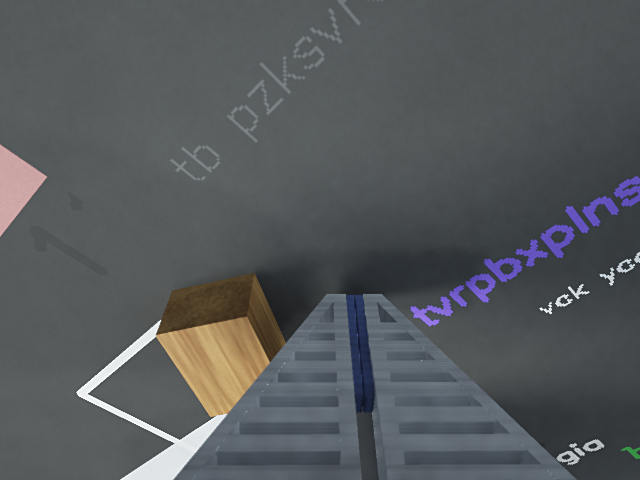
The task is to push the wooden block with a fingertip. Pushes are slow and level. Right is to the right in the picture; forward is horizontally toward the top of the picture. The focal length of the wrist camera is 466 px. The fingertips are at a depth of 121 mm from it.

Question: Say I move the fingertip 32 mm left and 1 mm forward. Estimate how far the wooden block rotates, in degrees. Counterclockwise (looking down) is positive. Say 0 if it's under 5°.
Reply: 47
